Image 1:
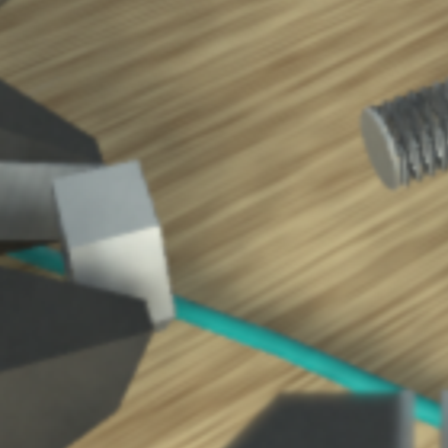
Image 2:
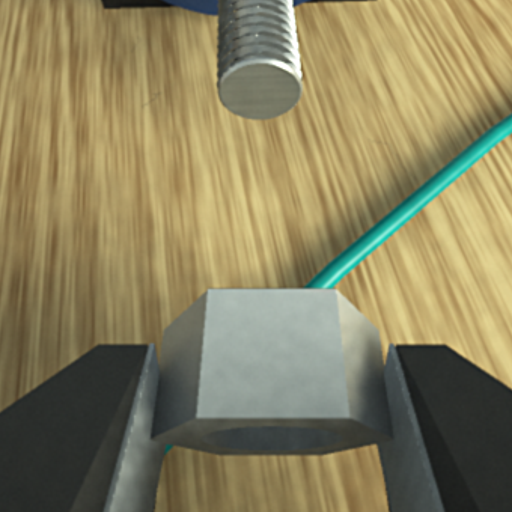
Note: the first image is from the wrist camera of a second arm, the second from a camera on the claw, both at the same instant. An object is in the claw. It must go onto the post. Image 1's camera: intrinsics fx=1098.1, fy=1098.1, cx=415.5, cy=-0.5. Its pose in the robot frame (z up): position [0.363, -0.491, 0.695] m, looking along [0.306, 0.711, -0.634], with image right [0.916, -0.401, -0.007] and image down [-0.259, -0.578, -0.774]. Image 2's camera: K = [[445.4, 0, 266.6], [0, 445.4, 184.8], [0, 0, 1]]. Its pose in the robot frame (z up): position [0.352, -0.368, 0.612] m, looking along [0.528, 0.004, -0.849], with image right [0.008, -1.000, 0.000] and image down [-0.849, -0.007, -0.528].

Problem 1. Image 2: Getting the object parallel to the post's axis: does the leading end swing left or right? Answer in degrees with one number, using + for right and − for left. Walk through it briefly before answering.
Leading end at (271, 327)
10 mm back along its center line: (271, 406)
If it were straight, that would be at (275, 408)
The difference has a component of 3.6 px left
At about 7.99 px/mm, that's 3.6 / 7.99 = 0.5 mm
Its back end leans asin(0.5 / 10) = 3° that way, so its leading end points right
Final answer: -3

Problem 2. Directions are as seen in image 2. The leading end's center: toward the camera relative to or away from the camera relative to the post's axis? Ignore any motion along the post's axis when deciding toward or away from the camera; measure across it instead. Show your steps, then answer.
Image 2: leading end at (271, 327), post at (260, 93)
Image 1: leading end at (153, 245), post at (377, 149)
Let g be the gap along the axis, d the offset away from image 2's camera, and s the offset to the right in image 2
s ≈ -0.2 mm
In image 2 it looks 31.7 mm out along the axis: 0.73 g + 0.69 d = 31.7
In image 1 it looks 39.9 mm out along the axis: 0.96 g + 0.2 d - 0.18 s = 39.9
Solving: g = 41.0 mm, d = 2.6 mm
Final answer: away

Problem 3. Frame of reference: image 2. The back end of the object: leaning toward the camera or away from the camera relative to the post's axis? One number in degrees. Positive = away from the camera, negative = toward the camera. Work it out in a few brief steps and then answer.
If it were straight, the object would be seen about 76° from end-on
It's seen about 70° from end-on
Its back end leans 76 - 70 = 6° toward the camera, so its leading end points away from the camera
Final answer: -6

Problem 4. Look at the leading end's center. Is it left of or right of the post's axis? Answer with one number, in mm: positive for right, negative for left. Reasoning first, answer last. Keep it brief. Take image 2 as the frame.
Leading end at (271, 327), post at (260, 93)
Gap along the axis ≈ 40.8 mm
Pushed straight on, it lands at (259, 105)
Its miss has a component of 1.2 px left
Scale that way ≈ 5.45 px/mm
Offset = 1.2 / 5.45 = 0.2 mm
Final answer: -0.2
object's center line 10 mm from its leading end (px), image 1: (91, 262)
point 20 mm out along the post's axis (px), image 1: (270, 189)
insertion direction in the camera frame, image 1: [0.89, -0.29, 0.34]
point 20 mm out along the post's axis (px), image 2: (265, 188)
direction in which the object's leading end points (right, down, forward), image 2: [0.00, -0.79, 0.62]
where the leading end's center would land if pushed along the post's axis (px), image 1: (377, 161)
